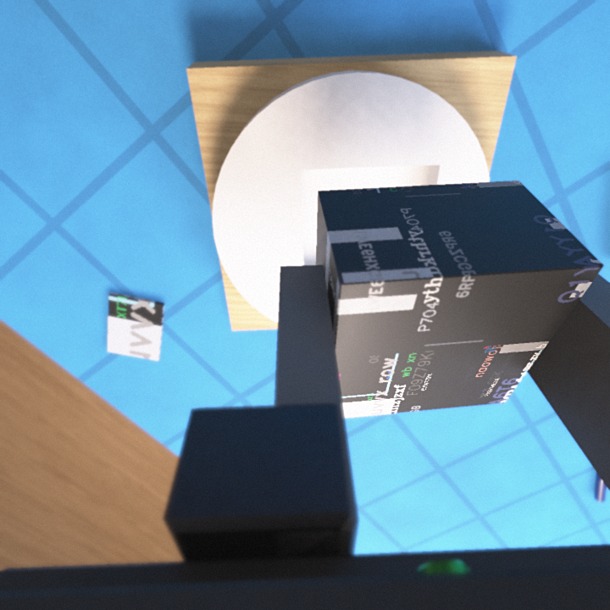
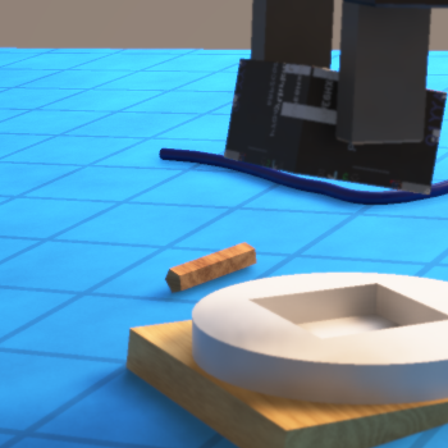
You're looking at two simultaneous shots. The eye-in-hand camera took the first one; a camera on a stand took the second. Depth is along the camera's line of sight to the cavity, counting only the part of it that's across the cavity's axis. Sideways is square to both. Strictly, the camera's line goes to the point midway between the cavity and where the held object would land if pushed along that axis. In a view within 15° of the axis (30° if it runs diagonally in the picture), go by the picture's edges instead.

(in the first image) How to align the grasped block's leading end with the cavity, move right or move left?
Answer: left
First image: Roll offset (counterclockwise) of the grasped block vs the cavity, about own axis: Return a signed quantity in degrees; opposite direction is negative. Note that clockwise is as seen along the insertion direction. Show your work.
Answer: Across its leading end, its midline runs from (315, 270) to (484, 259)
Matched to the cavity, that would run from (315, 271) to (484, 257)
So it's rolled about 1° clockwise
Answer: -1
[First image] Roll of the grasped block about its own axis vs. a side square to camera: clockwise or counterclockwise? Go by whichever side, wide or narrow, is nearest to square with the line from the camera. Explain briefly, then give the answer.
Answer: Across its leading end, its midline runs from (315, 270) to (484, 259)
Square to the camera, that would run from (323, 297) to (488, 227)
So it's rolled about 27° clockwise
Answer: clockwise
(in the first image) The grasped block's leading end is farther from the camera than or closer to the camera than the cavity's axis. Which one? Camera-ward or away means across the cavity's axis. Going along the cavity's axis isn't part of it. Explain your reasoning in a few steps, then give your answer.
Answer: The first image: leading end at (401, 264), cavity at (366, 232)
The second image: leading end at (325, 175), cavity at (351, 308)
Let g be the gap along the axis, d the offset away from the first image's camera, and s the offset to the right in the first image
s ≈ 5.8 mm
In the first image it looks 11.6 mm out along the axis: 0.43 g + 0.9 d - 0.04 s = 11.6
In the second image it looks 40.4 mm out along the axis: 0.96 g + 0.22 d + 0.15 s = 40.4
Solving: g = 42.9 mm, d = -7.3 mm
Answer: closer
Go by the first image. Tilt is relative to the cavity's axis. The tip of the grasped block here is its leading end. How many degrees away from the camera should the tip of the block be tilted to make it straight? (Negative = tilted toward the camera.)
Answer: 12°
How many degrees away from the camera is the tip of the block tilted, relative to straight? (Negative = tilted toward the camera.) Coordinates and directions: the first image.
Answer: -12°
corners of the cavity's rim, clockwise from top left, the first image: (300, 170), (440, 164), (420, 284), (304, 289)
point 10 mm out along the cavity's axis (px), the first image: (370, 244)
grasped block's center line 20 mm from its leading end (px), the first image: (424, 318)
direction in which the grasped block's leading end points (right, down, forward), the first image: [-0.10, -0.71, 0.69]
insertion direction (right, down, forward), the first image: [-0.03, -0.56, 0.83]
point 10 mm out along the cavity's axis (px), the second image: (351, 278)
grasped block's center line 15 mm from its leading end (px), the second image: (333, 127)
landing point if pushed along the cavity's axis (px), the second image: (322, 310)
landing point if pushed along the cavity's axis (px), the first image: (373, 209)
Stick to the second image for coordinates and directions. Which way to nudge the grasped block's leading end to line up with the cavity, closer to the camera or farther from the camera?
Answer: farther
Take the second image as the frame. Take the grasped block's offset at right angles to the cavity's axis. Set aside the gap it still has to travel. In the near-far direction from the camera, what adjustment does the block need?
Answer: Move it farther from the camera.
